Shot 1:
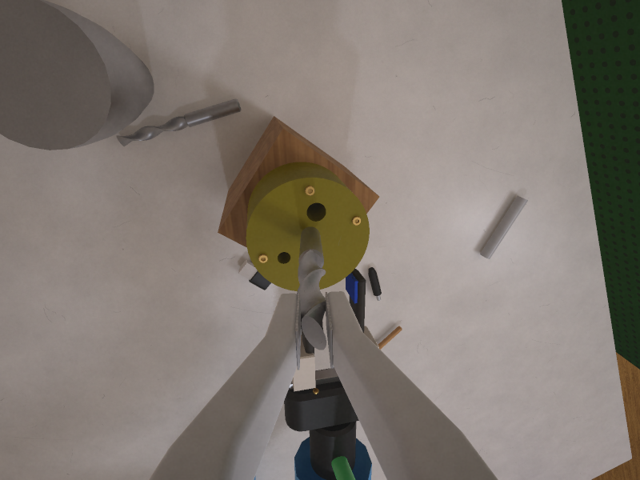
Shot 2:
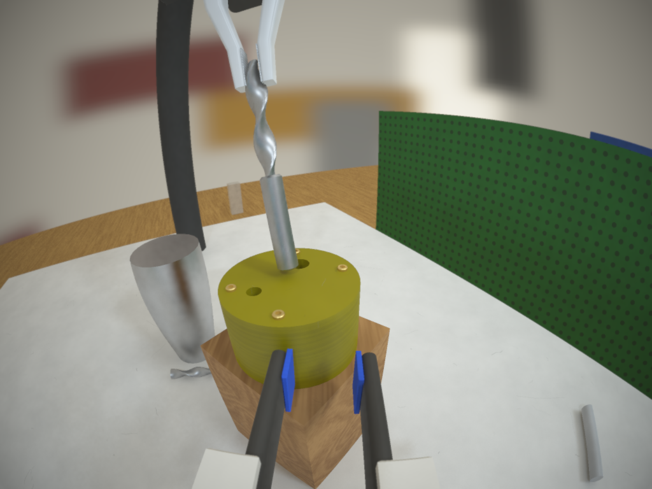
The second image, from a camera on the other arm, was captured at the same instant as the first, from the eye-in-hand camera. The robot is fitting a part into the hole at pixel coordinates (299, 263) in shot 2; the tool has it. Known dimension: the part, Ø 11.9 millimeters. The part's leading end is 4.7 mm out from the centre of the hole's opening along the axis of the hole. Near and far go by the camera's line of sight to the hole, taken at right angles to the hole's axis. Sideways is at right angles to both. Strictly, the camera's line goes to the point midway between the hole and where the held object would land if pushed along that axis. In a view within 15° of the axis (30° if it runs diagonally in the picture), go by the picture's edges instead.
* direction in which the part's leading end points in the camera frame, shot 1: [-0.04, -0.25, 0.97]
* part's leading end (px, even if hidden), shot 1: (310, 235)
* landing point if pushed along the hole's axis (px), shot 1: (309, 232)

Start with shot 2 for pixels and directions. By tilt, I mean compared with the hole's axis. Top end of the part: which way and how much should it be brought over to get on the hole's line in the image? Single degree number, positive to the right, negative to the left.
6°

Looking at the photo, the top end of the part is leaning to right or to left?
left
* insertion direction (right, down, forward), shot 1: [-0.18, -0.41, 0.89]

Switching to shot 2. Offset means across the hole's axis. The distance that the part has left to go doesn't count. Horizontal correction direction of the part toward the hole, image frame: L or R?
R

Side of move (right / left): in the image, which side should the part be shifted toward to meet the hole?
Right
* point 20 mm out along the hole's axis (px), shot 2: (297, 233)
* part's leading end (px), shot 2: (288, 268)
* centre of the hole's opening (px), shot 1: (316, 212)

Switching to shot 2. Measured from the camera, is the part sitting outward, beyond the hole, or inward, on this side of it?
Inward

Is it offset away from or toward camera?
Toward
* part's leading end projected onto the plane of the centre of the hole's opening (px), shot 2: (289, 275)
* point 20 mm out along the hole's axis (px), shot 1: (322, 224)

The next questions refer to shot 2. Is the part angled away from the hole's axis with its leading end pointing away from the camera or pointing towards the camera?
towards

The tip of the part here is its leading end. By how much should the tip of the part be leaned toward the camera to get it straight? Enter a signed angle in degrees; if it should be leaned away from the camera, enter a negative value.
-11°
